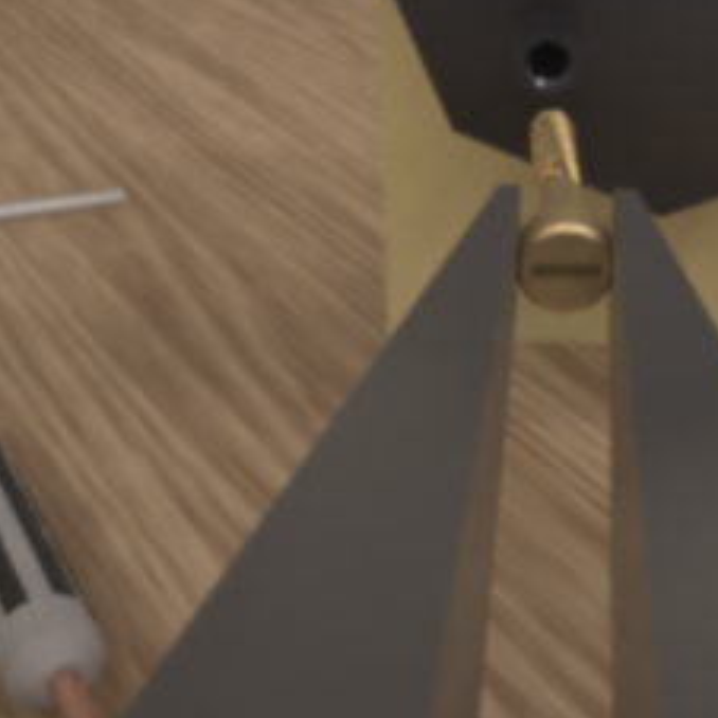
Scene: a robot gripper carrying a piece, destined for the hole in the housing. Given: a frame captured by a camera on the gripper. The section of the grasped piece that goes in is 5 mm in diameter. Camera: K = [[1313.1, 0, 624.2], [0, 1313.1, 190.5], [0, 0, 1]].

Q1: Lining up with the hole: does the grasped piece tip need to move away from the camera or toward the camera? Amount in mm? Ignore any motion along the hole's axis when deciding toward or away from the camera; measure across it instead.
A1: toward, 0.5 mm
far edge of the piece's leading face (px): (551, 148)
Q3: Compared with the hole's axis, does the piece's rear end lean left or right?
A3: right
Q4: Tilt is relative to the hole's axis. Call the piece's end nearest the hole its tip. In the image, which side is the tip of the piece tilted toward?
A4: Left
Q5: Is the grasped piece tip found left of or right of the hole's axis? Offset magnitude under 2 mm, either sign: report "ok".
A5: ok
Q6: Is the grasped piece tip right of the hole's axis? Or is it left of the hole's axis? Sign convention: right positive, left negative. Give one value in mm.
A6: 0.4
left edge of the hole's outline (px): (528, 64)
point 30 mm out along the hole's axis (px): (548, 148)
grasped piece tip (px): (551, 129)
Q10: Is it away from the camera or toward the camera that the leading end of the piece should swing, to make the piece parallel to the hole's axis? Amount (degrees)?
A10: 0.0 degrees
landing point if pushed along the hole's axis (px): (551, 67)
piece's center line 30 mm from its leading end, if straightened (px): (552, 241)
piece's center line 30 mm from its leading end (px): (563, 241)
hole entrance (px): (548, 64)
